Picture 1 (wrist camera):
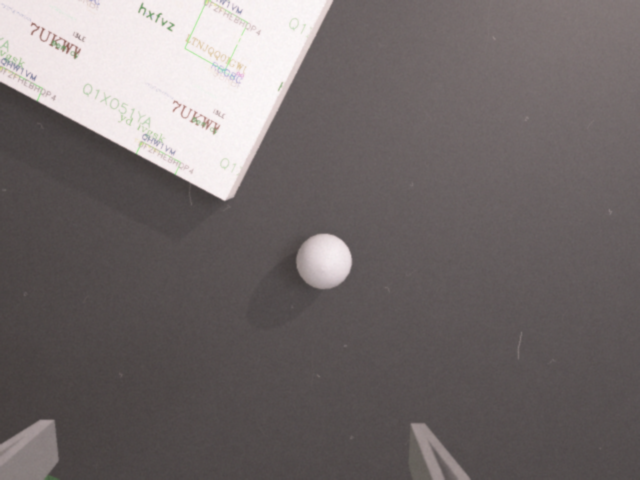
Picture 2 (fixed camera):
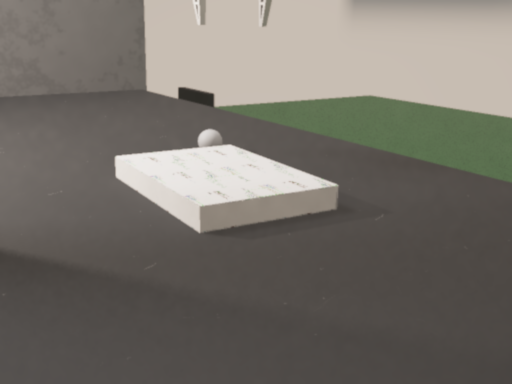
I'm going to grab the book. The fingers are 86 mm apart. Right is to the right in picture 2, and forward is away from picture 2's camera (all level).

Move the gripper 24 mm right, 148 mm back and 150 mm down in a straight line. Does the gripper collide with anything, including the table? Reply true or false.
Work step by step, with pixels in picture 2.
Path of the gripper's tip: [231, 25] to [247, 174]
Height above the table: 159 mm to 9 mm
After 194 mm, a finger hits the book at [282, 164].
Answer: true
